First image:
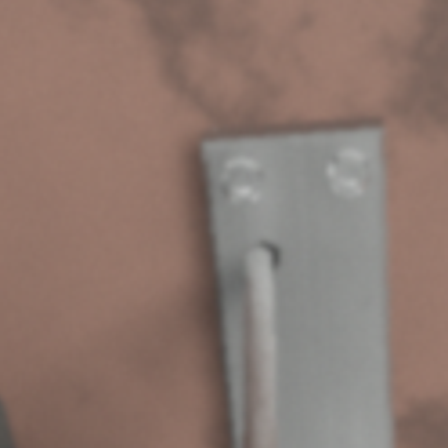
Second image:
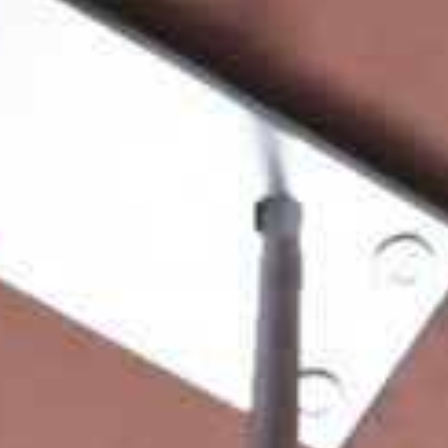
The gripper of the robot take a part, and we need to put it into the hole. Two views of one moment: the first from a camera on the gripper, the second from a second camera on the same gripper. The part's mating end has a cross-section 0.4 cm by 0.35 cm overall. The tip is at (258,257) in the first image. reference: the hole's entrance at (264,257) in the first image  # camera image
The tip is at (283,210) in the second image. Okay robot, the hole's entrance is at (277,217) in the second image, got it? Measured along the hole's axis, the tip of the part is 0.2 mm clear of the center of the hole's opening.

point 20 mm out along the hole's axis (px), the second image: (276,313)
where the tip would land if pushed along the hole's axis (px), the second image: (283,209)
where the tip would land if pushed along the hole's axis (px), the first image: (258,257)
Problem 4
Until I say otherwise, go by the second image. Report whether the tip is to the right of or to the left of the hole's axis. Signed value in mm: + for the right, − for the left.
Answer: +0.5
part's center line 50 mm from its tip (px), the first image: (259,420)
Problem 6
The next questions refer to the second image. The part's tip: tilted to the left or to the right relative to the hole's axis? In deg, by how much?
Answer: right, 1 degree
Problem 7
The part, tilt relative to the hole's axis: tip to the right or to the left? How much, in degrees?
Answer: right, 1 degree
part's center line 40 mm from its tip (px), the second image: (274,414)
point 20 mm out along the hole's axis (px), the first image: (264,313)
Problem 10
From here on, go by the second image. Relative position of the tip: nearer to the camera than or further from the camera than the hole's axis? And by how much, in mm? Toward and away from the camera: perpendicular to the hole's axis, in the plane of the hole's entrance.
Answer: nearer, 0.7 mm
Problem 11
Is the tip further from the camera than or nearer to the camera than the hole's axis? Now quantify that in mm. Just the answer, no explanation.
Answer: nearer, 0.7 mm
